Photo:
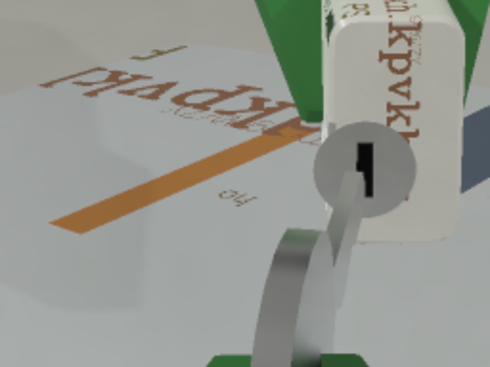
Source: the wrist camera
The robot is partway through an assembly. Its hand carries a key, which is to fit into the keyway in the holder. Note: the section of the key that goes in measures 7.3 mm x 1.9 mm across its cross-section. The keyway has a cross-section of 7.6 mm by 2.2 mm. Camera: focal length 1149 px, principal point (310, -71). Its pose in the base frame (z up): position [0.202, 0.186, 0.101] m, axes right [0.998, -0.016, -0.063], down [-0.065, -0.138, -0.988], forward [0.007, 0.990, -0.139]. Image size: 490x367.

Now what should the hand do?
Tilt the key's rear end 9.9° right and 2.8° farther from the camera, pivoting on its tip. Move the key 1.4 mm right and 3.1 mm farther from the camera. Then guide it straight in.

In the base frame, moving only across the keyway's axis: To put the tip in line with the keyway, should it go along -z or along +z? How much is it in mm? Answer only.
2.9 mm -z

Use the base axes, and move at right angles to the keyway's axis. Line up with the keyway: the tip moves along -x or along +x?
+x

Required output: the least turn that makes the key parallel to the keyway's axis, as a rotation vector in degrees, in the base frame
[2, -1, 10]

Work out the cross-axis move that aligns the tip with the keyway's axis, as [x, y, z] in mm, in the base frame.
[1.6, 0.2, -2.9]

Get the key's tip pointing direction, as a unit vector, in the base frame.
[0.17, 0.98, 0.03]
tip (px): (356, 190)
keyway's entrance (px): (364, 170)
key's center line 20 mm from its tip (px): (333, 270)
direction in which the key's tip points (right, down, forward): [0.16, -0.18, 0.97]
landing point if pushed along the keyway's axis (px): (350, 149)
